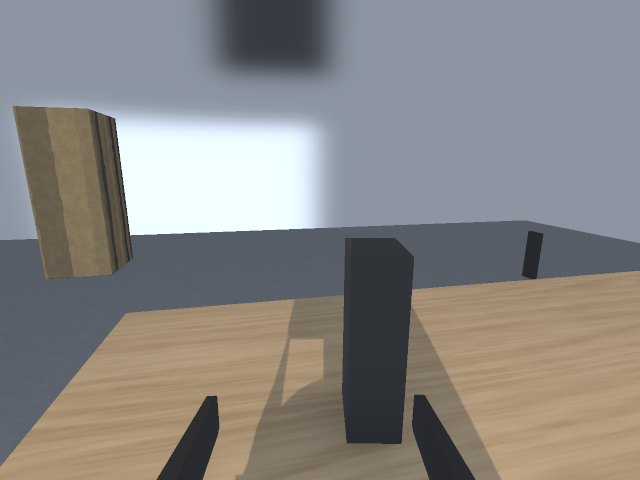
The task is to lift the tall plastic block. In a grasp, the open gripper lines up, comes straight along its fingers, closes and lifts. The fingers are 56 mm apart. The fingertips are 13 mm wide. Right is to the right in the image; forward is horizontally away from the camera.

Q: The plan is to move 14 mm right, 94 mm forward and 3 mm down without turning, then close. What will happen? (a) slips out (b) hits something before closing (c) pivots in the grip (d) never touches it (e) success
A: b

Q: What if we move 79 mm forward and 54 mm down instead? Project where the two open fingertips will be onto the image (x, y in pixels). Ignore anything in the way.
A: (267, 391) and (367, 390)

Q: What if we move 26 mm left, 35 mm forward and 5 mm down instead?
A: (179, 357) and (321, 357)

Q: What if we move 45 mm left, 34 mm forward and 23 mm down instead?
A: (134, 397) and (274, 397)

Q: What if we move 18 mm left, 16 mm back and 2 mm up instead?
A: (120, 453) and (356, 451)

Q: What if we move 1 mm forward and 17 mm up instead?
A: (215, 357) and (415, 356)

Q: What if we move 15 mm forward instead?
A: (231, 378) and (400, 377)

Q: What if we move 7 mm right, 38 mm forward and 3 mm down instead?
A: (265, 348) and (403, 348)

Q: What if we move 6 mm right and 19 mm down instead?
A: (241, 466) and (427, 464)
